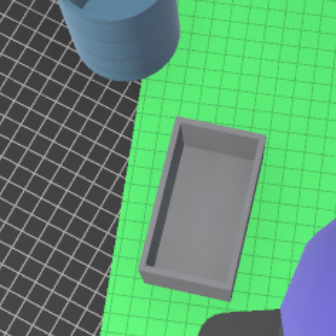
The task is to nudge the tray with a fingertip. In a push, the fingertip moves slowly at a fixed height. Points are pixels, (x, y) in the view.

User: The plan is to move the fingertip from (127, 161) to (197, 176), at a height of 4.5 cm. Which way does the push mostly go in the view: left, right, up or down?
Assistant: right

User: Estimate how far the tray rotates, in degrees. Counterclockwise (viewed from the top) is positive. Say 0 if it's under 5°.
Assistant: -21
